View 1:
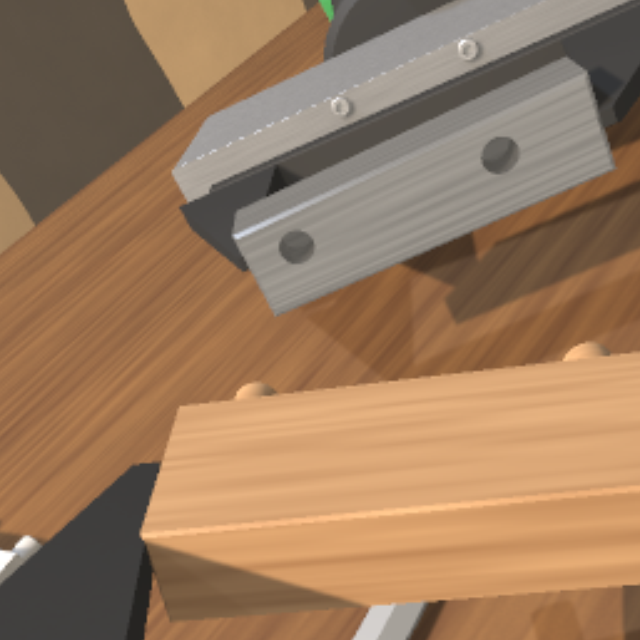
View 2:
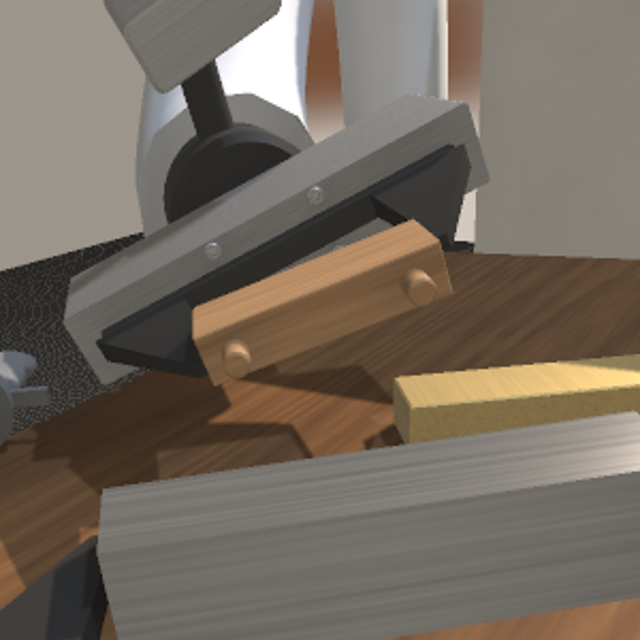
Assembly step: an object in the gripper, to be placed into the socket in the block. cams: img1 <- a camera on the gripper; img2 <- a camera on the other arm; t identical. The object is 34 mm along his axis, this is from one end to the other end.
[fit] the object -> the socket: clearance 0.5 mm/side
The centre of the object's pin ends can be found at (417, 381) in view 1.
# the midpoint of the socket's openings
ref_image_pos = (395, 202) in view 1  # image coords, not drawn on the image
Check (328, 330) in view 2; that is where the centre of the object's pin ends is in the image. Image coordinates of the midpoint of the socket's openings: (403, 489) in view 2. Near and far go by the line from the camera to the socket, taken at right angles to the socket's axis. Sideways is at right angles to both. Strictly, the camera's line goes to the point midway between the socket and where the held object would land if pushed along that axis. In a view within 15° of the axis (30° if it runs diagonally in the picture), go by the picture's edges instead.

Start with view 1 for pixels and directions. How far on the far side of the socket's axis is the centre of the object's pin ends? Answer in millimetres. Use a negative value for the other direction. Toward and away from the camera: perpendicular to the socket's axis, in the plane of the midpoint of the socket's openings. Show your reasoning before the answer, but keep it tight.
View 1: leading end at (417, 381), socket at (395, 202)
View 2: leading end at (328, 330), socket at (403, 489)
Let g be the gap along the axis, d the offset away from view 1's camera, and s the offset to the right in view 1
s ≈ -3.9 mm
In view 1 it looks 23.1 mm out along the axis: 0.33 g + 0.94 d + 0.03 s = 23.1
In view 2 it looks 38.2 mm out along the axis: 0.57 g - 0.79 d + 0.24 s = 38.2
Solving: g = 69.2 mm, d = 0.4 mm
Answer: 0.4
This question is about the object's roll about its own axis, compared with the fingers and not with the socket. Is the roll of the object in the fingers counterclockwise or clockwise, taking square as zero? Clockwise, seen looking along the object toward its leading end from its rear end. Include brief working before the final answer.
Across its leading end, its midline runs from (236, 402) to (610, 358)
Square in the fingers, that would run from (234, 390) to (610, 372)
So it's rolled about 5° counterclockwise
Answer: Counterclockwise
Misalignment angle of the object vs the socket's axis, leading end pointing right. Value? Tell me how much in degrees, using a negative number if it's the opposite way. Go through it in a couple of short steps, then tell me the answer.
Leading end at (417, 381)
30 mm back along its center line: (434, 529)
If it were straight, that would be at (451, 522)
The difference has a component of 18.3 px left
At about 9.67 px/mm, that's 18.3 / 9.67 = 1.9 mm
Its rear end leans asin(1.9 / 30) = 4° that way, so its leading end points right
Answer: 4
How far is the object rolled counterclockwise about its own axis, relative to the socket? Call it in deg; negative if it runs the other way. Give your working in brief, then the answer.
Across its leading end, its midline runs from (236, 402) to (610, 358)
Matched to the socket, that would run from (252, 441) to (603, 314)
So it's rolled about 16° clockwise
Answer: -16
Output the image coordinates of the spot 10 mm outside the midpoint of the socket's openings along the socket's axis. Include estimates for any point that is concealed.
(400, 219)
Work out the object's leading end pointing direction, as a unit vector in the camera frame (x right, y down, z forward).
[0.07, -0.53, 0.84]
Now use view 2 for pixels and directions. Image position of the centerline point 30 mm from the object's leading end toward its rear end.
(311, 291)
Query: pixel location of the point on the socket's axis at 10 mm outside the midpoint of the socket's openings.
(384, 457)
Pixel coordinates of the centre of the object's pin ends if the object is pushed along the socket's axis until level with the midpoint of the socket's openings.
(430, 484)
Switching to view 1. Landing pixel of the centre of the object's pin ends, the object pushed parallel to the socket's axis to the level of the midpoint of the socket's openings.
(377, 210)
